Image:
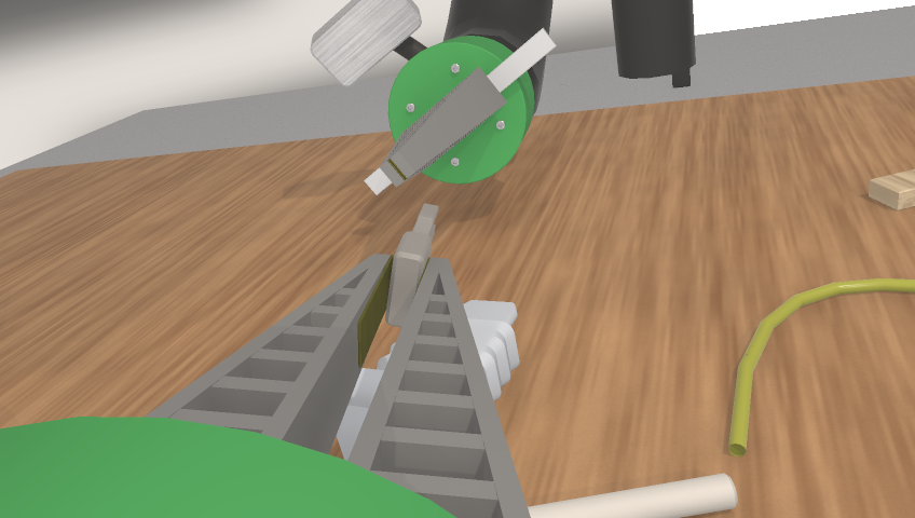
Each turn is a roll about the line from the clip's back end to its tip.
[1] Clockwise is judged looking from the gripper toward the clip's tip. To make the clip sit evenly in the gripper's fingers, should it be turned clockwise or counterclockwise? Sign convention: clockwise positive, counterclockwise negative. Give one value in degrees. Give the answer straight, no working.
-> -8
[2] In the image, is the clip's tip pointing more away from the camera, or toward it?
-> away
